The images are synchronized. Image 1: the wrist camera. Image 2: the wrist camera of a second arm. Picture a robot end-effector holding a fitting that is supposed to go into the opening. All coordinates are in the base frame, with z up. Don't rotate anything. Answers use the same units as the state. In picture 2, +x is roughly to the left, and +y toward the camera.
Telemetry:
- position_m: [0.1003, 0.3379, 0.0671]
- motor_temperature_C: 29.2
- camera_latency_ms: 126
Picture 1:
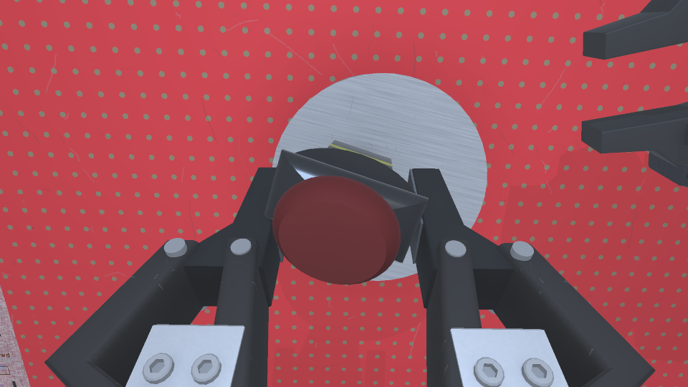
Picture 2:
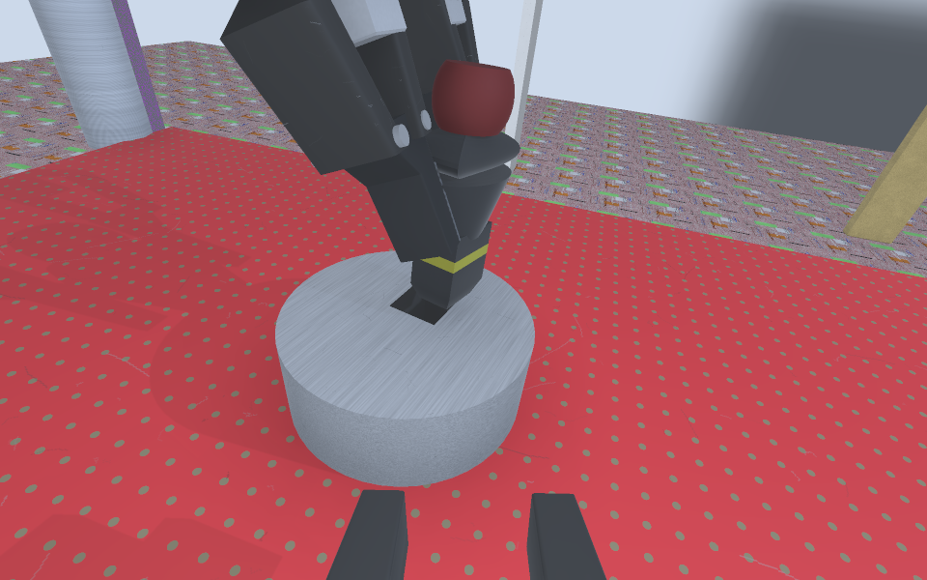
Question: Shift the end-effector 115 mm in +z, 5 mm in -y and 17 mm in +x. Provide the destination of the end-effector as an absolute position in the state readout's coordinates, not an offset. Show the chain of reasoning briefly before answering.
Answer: Now at [0.1003, 0.3379, 0.0671]
Move by [0.0170, -0.0050, 0.1150]
x: 0.1003 + 0.0170 = 0.1173
y: 0.3379 - 0.0050 = 0.3329
z: 0.0671 + 0.1150 = 0.1821
Final answer: [0.1173, 0.3329, 0.1821]
